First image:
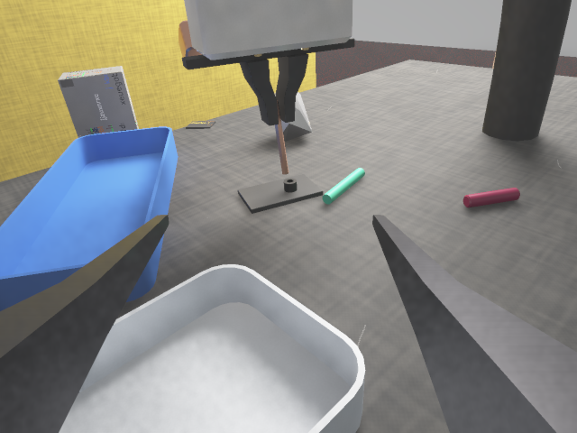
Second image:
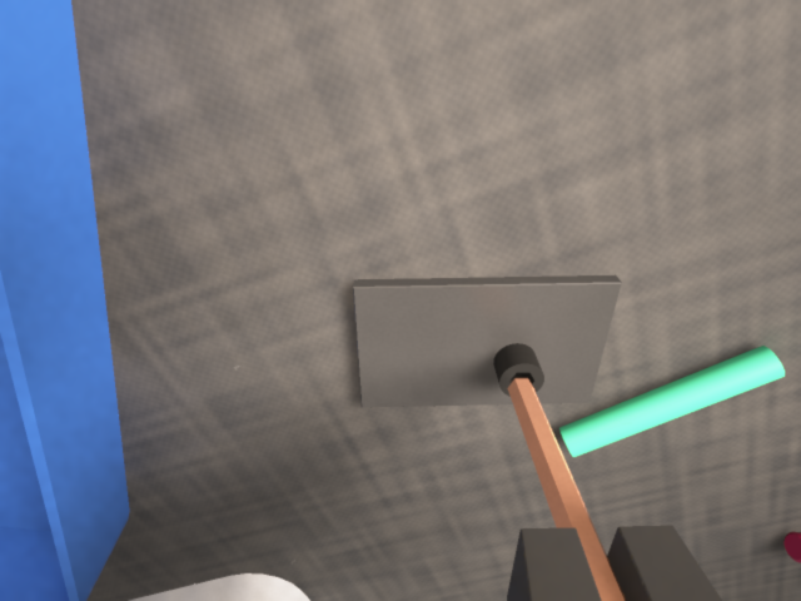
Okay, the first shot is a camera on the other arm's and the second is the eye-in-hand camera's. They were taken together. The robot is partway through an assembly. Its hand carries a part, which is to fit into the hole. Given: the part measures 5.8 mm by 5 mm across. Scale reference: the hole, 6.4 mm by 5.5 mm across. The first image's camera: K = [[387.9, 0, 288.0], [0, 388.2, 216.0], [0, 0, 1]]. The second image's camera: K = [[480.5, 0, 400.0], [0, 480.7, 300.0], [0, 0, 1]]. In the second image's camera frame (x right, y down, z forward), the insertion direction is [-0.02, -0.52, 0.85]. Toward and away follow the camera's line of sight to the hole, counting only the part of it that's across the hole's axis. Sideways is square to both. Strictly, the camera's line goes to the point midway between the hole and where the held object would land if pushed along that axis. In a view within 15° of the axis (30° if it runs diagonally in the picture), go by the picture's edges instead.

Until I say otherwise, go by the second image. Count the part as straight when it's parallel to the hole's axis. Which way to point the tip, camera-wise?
Toward the camera.

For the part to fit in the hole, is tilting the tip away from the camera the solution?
No

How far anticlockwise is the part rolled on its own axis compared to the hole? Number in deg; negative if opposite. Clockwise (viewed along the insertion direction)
0

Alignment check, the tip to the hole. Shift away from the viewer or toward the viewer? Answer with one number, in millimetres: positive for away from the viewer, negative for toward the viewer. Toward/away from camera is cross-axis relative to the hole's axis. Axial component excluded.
+3.8

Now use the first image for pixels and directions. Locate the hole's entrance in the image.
[290, 180]

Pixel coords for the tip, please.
[285, 173]

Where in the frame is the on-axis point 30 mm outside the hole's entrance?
[287, 146]

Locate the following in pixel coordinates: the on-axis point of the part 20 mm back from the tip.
[282, 149]

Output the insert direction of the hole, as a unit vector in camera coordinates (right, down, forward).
[0.06, 0.85, 0.52]

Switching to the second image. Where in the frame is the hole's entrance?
[521, 381]

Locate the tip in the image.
[520, 387]

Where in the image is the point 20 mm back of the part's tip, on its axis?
[543, 446]

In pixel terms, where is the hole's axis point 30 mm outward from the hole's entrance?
[559, 487]

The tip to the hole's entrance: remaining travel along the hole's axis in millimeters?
5.8 mm

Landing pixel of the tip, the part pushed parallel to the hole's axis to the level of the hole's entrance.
[514, 370]

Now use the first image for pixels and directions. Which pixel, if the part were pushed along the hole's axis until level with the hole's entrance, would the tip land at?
[286, 180]
